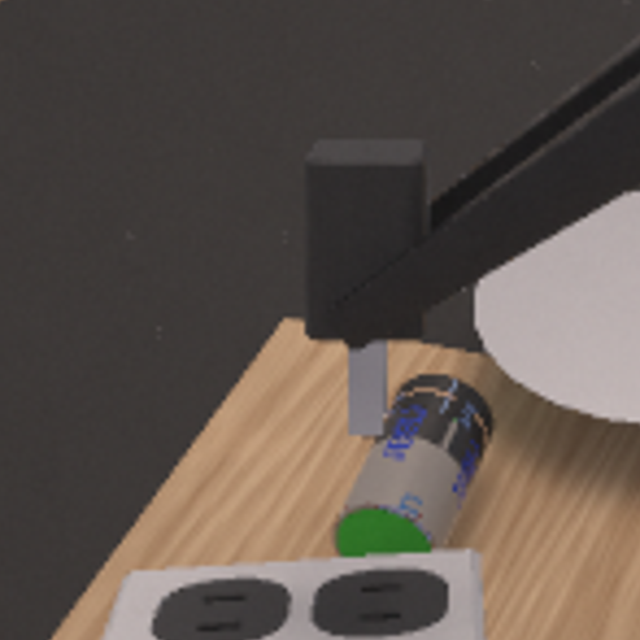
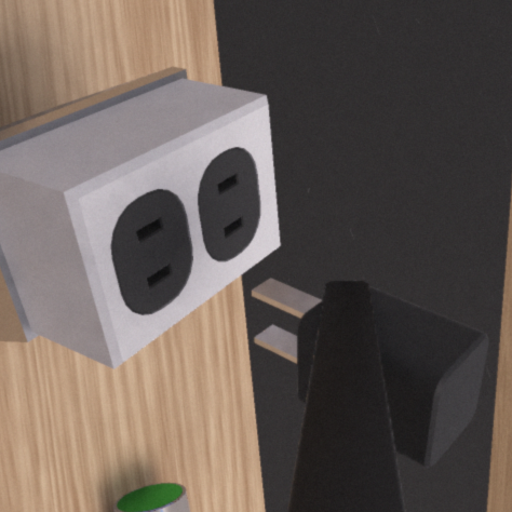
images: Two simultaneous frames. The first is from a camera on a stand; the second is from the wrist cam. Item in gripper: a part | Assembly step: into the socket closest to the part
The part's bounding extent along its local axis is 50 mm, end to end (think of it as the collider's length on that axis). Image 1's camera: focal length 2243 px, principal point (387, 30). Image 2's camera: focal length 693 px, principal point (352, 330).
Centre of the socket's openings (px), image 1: (380, 601)
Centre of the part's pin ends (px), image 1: (368, 425)
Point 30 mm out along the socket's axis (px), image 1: (367, 440)
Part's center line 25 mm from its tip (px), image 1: (367, 288)
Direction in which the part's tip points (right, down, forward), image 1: [0.00, 0.99, 0.12]
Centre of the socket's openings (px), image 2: (155, 253)
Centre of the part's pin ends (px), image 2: (261, 310)
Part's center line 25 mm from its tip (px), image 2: (352, 352)
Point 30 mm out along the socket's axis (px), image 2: (255, 288)
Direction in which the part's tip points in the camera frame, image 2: [-0.82, -0.36, 0.45]
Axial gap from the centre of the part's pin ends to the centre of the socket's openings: 0.0310 m
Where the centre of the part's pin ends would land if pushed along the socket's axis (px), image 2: (158, 273)
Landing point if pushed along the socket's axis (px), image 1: (381, 589)
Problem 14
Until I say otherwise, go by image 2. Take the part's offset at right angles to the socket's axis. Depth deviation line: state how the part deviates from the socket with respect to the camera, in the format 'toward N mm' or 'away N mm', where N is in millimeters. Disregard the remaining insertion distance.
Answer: away 3.5 mm
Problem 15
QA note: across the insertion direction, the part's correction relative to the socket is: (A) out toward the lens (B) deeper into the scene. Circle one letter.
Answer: A
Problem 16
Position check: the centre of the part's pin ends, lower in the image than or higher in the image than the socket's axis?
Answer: Lower
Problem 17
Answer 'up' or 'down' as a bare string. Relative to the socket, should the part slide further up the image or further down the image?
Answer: up
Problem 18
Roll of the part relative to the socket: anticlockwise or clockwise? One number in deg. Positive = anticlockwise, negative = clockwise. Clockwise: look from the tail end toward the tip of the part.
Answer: -2.1
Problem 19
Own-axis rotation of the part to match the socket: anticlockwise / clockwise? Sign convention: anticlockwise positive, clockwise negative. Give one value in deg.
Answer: +2.1
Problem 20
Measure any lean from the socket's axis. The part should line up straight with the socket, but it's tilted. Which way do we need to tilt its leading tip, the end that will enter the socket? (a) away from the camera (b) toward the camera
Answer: b
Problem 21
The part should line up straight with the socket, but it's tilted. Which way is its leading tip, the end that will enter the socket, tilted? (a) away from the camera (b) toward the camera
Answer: a
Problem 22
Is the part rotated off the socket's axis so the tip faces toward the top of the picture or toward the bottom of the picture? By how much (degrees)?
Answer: 4.1 degrees up
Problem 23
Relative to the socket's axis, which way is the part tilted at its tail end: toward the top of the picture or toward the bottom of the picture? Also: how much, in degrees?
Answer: 4.1 degrees down
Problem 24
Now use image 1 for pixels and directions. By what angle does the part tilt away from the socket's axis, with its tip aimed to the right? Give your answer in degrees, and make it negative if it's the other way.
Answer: -4.3
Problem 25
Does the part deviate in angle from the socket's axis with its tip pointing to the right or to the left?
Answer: Left
